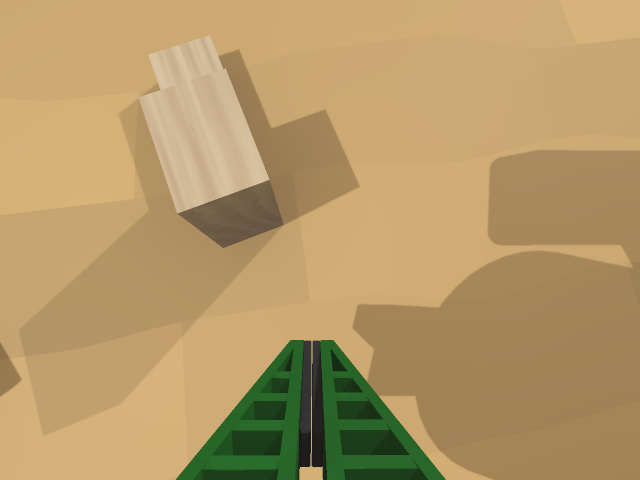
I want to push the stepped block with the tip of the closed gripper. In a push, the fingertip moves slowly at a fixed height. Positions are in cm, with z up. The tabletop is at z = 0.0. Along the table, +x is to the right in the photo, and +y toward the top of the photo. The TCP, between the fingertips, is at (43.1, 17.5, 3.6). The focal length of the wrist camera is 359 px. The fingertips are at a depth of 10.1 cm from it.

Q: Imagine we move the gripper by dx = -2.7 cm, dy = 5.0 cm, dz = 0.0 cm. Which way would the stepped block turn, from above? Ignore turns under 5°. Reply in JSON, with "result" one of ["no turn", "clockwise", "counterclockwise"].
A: {"result": "no turn"}

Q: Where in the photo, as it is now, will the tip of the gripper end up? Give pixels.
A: (226, 183)

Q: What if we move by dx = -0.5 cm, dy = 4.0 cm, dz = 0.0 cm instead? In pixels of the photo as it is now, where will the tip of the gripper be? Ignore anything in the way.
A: (296, 216)

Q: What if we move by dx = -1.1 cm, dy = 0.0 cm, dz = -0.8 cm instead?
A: (274, 350)

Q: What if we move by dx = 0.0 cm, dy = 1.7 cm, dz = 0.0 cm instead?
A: (312, 291)
